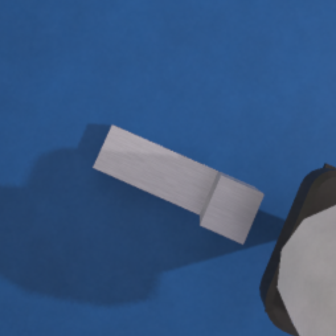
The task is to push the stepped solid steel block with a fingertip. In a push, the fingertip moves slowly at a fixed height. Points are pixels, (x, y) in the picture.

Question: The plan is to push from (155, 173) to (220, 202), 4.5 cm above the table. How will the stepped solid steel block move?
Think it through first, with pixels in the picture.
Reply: In the picture, it goes mostly right.
The center of mass is at (204, 192).
The push's line passes through the center of mass.
Pushing right, through the center of mass, slides it with almost no turn.
Answer: It slides along with almost no turn.
